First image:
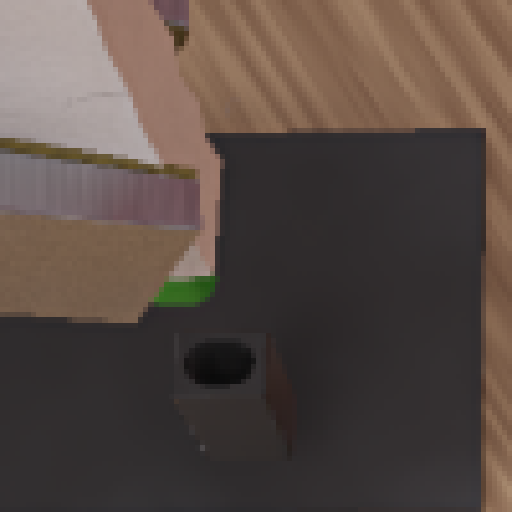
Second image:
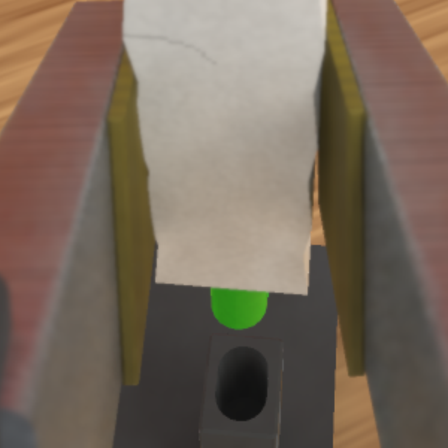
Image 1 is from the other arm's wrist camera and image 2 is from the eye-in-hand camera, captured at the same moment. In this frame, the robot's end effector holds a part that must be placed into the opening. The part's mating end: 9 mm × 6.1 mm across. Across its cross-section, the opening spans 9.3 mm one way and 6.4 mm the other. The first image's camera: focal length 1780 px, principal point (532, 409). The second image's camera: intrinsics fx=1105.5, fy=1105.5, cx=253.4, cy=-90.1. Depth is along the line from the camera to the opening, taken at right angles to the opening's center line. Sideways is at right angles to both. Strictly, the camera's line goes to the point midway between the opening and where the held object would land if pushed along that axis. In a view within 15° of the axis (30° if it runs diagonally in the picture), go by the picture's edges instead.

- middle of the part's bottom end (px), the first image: (179, 282)
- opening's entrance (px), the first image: (219, 362)
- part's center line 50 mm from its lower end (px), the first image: (60, 42)
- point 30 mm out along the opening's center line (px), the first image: (167, 258)
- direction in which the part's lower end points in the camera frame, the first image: [0.04, 0.38, 0.93]
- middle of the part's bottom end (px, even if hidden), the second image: (240, 291)
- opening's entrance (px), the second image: (242, 382)
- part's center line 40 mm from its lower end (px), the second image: (235, 64)
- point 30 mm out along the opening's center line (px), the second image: (239, 262)
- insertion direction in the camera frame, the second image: [0.00, 0.72, 0.70]
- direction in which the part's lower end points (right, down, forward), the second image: [0.00, 0.72, 0.70]
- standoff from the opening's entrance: 23.7 mm
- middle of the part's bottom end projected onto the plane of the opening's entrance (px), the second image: (242, 382)
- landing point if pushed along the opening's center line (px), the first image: (219, 363)
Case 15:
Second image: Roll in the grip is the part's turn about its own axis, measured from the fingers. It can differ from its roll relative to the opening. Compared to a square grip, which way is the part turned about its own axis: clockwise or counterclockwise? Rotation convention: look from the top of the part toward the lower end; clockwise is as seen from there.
clockwise
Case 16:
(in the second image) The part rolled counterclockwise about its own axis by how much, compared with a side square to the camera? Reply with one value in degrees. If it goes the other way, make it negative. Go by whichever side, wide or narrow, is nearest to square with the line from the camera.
-7
